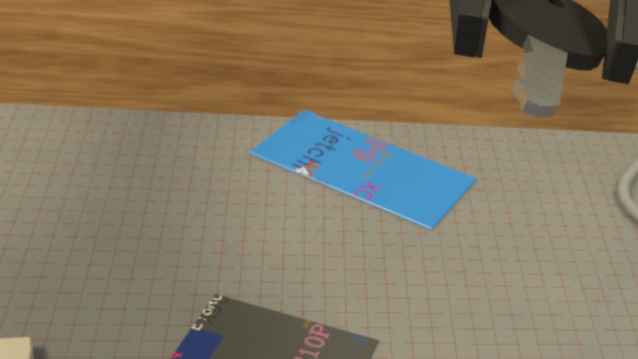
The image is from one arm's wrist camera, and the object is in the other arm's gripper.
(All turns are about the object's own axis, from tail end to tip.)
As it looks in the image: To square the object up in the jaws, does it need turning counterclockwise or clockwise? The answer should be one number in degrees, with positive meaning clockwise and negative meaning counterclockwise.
-15
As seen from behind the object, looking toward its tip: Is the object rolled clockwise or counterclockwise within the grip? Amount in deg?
counterclockwise, 15°
